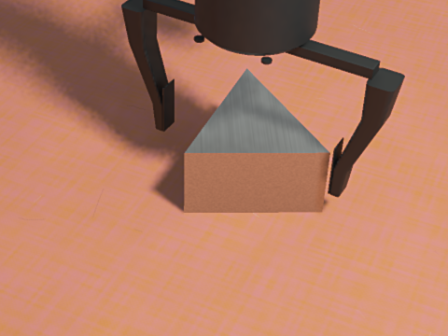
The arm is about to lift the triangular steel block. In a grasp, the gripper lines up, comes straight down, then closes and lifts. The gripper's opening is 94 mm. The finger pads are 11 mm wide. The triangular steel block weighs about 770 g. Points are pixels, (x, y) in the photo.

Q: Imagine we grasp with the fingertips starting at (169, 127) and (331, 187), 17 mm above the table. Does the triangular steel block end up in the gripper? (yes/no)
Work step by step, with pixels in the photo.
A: Way in: clear.
The fingers overlap it by 21 mm from their tips.
Width at the pads: 64 mm
Once gripped, the pads press on it head-on.
Weight: about 770 g
Center of mass: (251, 152), 13 mm horizontally from the middle of where it's gripped
The pads can hold that.
Answer: yes
